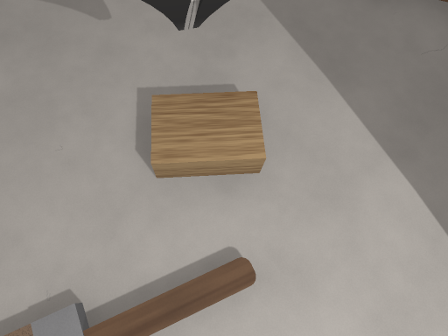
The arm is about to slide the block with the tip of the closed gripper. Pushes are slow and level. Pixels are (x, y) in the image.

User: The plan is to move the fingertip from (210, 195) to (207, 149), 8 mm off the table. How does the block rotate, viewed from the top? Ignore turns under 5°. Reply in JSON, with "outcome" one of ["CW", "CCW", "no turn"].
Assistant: {"outcome": "no turn"}
